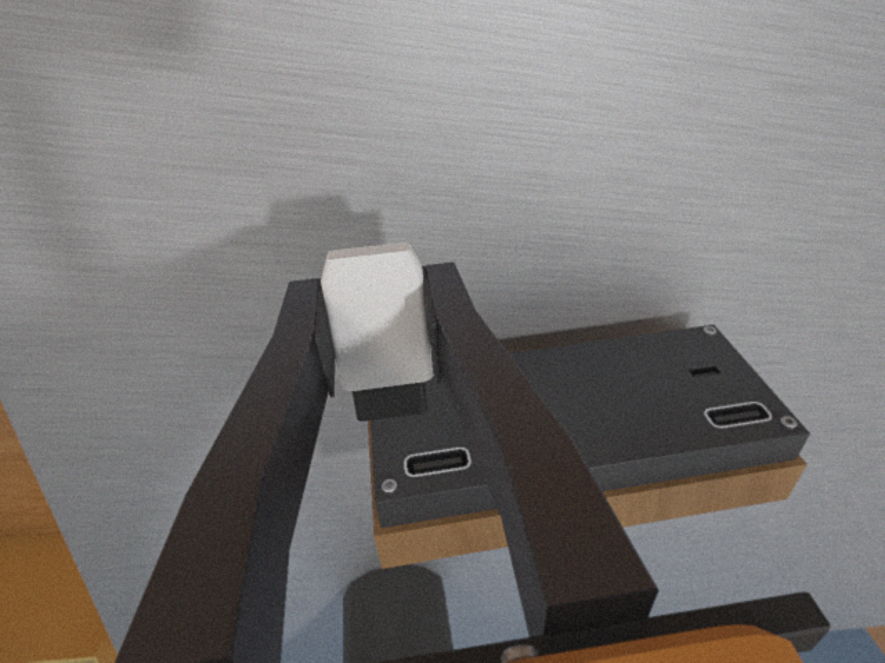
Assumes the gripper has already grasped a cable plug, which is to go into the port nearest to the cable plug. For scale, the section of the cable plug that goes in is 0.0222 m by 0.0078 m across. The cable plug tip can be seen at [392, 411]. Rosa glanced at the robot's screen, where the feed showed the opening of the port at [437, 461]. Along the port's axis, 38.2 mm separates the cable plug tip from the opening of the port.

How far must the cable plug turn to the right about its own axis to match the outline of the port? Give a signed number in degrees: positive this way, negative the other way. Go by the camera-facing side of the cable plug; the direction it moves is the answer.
1

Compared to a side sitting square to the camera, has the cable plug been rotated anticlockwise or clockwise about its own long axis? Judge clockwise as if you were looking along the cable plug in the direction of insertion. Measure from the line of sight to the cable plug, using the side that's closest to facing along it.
clockwise

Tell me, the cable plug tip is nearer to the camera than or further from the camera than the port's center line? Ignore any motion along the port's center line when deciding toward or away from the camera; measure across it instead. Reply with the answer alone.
nearer

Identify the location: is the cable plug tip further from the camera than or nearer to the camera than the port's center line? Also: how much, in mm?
nearer, 7.8 mm

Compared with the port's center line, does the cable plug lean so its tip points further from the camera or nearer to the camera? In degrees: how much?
nearer, 14°
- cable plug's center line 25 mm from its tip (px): [381, 339]
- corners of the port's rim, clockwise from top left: [405, 457], [465, 448], [469, 466], [407, 476]
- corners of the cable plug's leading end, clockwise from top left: [357, 409], [426, 399], [428, 413], [356, 423]
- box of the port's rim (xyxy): [405, 448, 469, 476]
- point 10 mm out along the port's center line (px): [435, 444]
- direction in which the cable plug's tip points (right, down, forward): [0.08, 0.90, 0.43]
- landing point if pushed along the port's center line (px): [404, 484]
